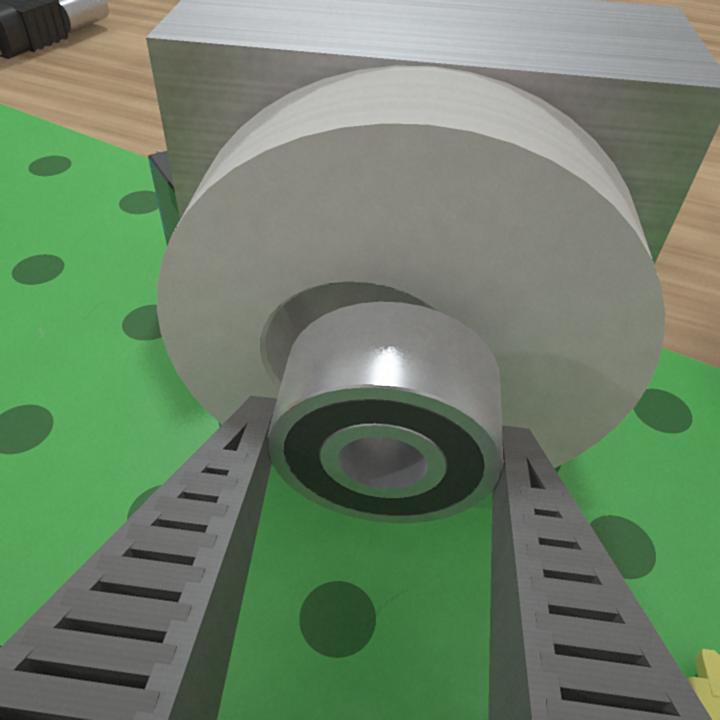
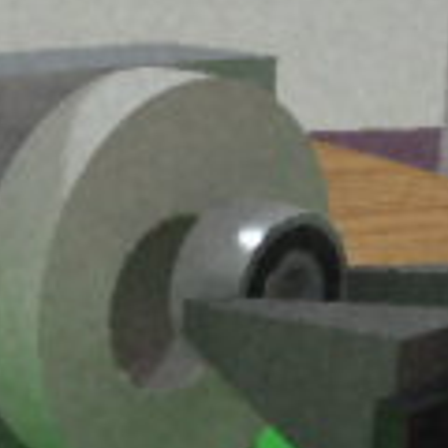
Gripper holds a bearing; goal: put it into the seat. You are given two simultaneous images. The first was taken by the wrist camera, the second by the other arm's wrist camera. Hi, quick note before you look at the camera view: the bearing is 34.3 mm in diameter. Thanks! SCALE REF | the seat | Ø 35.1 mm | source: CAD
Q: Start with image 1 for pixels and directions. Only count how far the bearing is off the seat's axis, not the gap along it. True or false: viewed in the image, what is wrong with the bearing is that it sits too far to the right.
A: True

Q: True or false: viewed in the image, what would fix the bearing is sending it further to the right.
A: False

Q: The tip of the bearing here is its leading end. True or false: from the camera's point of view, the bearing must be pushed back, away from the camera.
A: True

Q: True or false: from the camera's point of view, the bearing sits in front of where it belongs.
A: True
